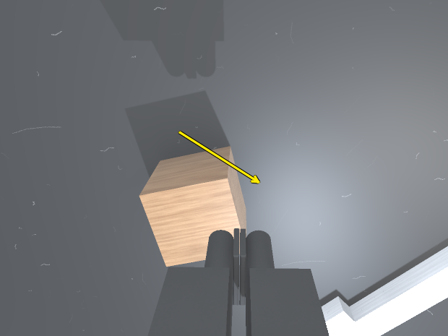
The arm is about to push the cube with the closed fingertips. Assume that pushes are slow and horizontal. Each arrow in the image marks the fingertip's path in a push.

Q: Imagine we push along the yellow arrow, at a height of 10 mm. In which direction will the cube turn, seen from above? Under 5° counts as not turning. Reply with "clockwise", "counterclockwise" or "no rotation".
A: clockwise
